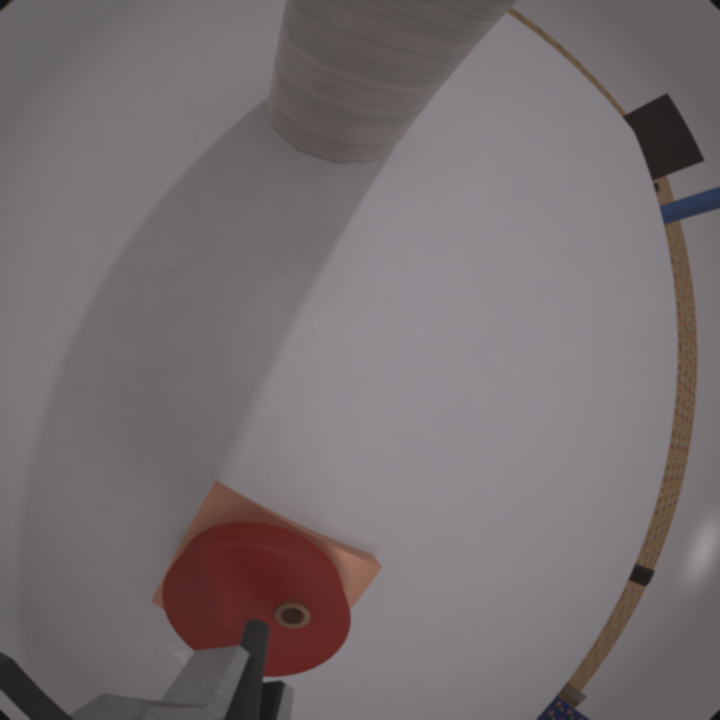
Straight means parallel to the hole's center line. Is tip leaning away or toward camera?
away
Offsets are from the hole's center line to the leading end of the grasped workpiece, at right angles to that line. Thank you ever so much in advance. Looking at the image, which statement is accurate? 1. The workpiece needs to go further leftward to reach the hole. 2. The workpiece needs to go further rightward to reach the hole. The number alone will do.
2
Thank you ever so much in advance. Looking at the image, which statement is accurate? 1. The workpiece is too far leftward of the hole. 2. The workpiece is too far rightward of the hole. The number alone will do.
1
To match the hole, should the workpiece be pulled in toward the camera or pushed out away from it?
Pushed out
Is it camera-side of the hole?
Yes.
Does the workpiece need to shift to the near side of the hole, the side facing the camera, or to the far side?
far
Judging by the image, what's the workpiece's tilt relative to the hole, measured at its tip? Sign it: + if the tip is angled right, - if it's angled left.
2°
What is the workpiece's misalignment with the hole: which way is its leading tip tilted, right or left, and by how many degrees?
Right, 2 degrees
